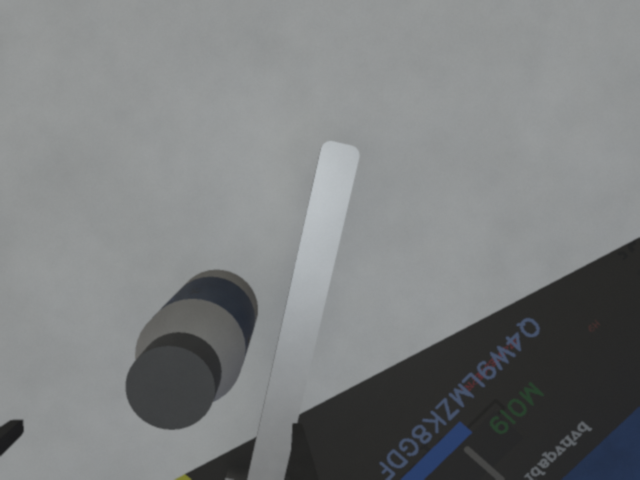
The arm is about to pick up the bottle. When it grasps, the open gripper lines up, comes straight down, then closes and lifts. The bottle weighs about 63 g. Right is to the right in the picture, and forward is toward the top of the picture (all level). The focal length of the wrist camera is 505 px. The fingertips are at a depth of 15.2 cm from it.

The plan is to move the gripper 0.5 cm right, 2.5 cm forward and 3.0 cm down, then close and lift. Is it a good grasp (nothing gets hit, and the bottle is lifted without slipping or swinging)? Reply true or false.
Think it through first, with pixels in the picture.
Open fingertips: (78, 313) and (306, 317)
Their height above the table: 6.3 cm
Way in: clear.
The fingers overlap it by 0.6 cm from their tips.
They meet a corner or a slope.
That's too steep for friction to hold.
Answer: false

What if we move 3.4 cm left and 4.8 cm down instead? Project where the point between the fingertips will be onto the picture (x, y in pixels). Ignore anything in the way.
(106, 364)
